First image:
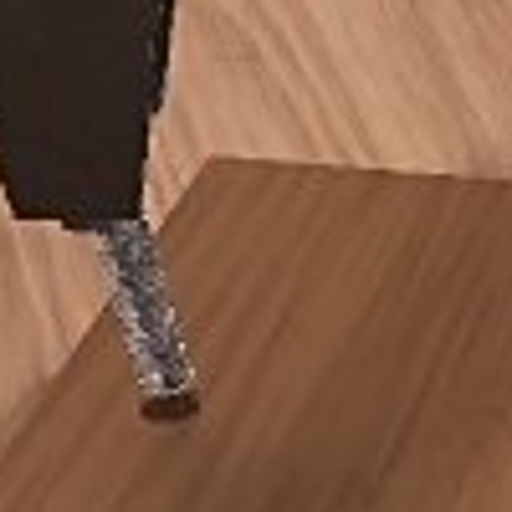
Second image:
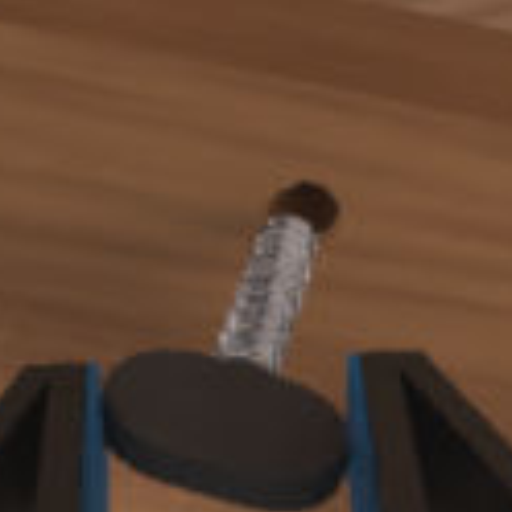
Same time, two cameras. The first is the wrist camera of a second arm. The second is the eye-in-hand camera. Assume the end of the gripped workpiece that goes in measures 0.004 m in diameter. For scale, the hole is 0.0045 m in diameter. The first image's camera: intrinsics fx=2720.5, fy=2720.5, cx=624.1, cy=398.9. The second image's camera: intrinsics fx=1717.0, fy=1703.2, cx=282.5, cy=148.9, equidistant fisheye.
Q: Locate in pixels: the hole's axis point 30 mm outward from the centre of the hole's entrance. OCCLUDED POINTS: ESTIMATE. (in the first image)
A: (130, 40)
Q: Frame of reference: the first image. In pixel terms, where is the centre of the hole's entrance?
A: (168, 404)
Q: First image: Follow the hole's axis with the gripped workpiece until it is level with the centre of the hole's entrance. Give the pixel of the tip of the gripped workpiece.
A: (169, 411)
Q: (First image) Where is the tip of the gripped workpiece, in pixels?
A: (166, 380)
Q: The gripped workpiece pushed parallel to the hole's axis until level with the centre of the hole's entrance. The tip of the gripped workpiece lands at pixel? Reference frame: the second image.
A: (287, 216)
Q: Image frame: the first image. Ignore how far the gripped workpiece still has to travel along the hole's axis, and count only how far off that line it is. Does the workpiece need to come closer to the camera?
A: No.
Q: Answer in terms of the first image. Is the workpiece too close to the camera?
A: Yes.
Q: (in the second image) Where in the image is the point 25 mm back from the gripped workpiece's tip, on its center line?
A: (215, 457)
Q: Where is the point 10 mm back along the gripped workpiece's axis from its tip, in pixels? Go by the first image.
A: (135, 277)
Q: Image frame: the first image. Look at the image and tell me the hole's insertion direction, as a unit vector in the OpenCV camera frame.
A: [0.00, 0.85, 0.53]
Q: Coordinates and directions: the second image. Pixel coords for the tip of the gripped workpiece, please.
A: (288, 240)
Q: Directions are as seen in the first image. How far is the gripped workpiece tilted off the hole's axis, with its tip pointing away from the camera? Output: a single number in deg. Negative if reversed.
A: +8
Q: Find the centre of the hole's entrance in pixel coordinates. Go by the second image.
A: (304, 214)
